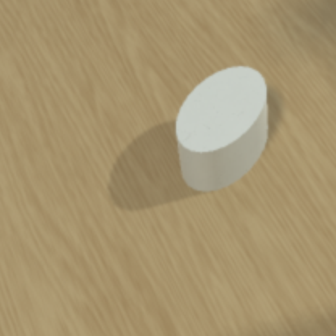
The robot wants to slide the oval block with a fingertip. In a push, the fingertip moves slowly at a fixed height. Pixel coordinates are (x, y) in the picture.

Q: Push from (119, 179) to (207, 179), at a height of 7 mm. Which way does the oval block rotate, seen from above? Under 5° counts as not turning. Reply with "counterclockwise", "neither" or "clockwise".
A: counterclockwise
